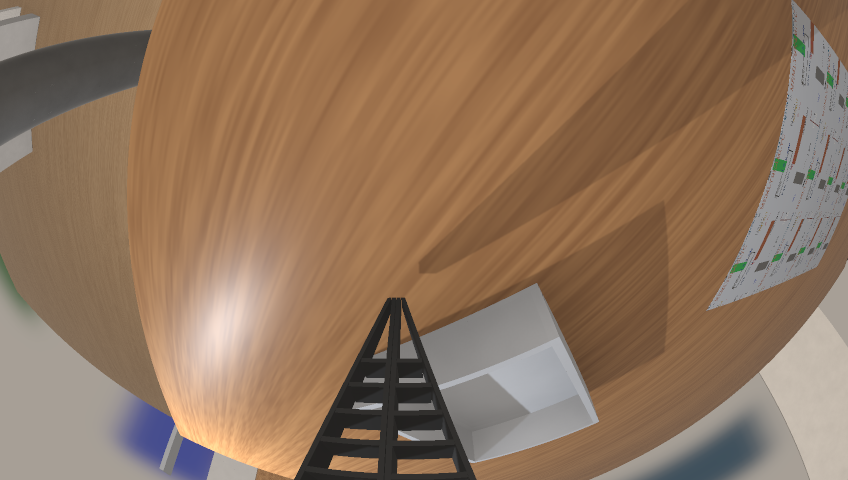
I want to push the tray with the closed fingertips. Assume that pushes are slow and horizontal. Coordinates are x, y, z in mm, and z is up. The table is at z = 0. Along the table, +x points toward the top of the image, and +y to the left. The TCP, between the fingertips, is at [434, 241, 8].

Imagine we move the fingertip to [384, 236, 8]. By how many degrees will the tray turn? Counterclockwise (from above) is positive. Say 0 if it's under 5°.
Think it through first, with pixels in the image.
The push goes from [396, 302] to [413, 372].
In the image, it goes mostly down.
The center of mass is at [496, 396].
The push's line passes left of the center of mass.
Pushing down, left of the center of mass, turns it counterclockwise.
Answer: 10
